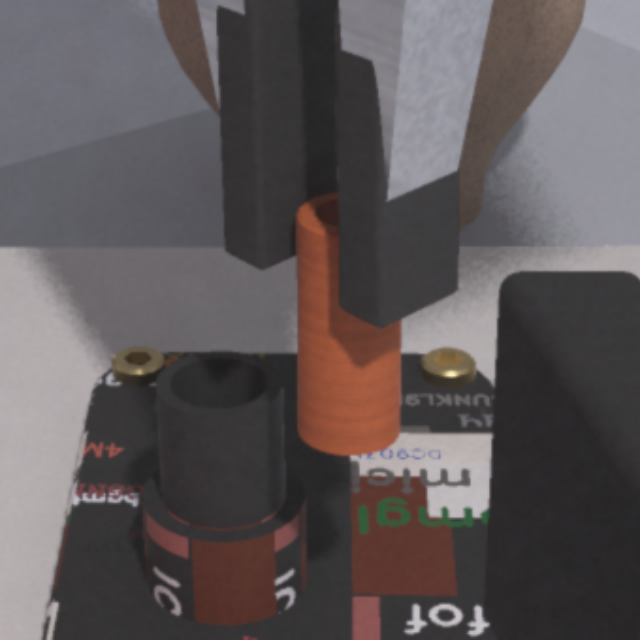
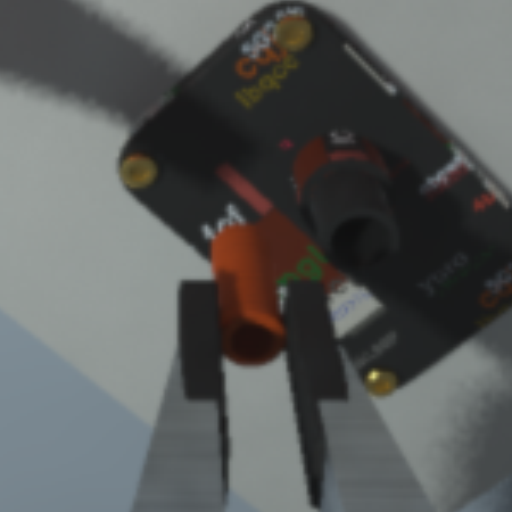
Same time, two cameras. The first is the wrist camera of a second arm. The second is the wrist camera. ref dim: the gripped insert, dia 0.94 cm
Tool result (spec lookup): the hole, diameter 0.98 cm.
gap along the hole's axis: 4.1 mm
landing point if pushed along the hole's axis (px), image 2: (239, 234)

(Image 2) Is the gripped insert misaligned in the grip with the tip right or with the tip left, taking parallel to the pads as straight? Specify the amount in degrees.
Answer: 0 deg
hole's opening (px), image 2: (360, 242)
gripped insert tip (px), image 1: (348, 428)

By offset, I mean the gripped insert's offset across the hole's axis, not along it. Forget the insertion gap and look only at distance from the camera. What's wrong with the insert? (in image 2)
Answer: Too close to the camera.

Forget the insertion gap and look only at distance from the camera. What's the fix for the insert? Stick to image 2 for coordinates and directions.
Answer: Move it away from the camera.
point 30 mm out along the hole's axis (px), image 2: (401, 365)
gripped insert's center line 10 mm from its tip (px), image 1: (349, 332)
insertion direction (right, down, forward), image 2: [-0.01, -0.38, 0.93]
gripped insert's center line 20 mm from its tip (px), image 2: (251, 332)
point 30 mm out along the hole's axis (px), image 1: (208, 108)
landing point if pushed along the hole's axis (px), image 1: (349, 466)

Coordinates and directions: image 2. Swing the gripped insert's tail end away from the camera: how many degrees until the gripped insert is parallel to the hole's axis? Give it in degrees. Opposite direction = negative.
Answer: -2

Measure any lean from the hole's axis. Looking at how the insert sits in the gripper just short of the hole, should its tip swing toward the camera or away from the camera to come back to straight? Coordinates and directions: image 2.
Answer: Its tip should swing 2° away from the camera.
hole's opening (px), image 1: (218, 382)
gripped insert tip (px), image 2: (240, 248)

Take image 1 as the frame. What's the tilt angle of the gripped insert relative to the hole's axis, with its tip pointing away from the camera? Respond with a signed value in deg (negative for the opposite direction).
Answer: -1

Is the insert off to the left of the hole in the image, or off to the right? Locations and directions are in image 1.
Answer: It's off to the right.

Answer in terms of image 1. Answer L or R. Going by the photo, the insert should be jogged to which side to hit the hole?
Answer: L
